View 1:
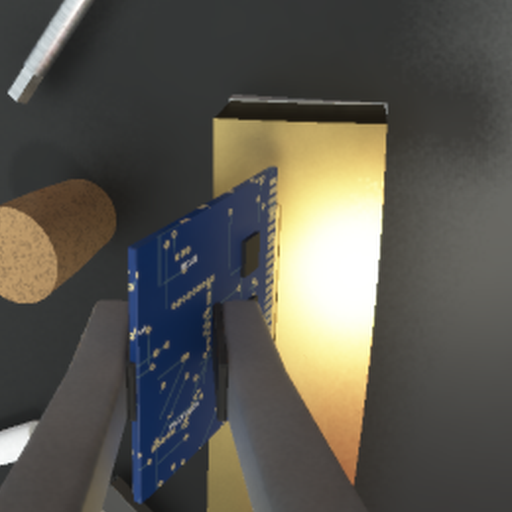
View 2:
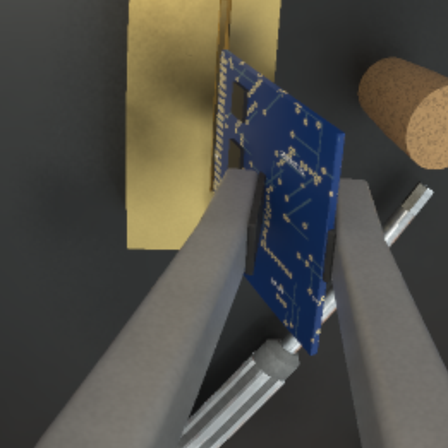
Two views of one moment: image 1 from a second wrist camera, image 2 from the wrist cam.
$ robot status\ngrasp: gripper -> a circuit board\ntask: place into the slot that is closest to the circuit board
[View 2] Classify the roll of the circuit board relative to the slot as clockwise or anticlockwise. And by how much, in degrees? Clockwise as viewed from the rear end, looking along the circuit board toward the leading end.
0°
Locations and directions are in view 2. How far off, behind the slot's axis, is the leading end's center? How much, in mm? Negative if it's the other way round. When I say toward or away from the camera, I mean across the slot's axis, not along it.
10.1
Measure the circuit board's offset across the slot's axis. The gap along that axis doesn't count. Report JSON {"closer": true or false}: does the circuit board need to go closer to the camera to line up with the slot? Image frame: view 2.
{"closer": true}
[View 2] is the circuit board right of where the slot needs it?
no
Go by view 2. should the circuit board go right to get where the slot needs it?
yes
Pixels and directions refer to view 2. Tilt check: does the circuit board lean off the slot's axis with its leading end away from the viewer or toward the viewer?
Toward
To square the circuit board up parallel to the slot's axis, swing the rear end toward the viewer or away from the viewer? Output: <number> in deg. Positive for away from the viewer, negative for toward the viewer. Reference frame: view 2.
-5
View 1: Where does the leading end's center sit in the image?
[270, 278]
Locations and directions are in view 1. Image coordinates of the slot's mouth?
[270, 310]
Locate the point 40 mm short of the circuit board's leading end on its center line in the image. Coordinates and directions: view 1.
[170, 360]
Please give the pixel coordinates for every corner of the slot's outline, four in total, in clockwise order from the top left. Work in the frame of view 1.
[269, 205], [279, 206], [270, 402], [260, 401]
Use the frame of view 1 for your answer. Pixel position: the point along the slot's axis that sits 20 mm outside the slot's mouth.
[256, 354]
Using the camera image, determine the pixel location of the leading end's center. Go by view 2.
[218, 147]
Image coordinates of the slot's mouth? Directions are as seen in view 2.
[219, 100]
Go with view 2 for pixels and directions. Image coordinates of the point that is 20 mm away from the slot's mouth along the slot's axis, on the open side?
[228, 132]
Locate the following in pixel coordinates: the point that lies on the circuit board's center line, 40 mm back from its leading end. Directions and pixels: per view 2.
[297, 228]
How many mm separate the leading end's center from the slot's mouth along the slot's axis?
4.9 mm
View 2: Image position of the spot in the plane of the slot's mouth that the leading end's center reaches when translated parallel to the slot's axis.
[216, 139]
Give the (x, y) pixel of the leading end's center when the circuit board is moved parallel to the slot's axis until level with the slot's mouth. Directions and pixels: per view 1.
[273, 268]
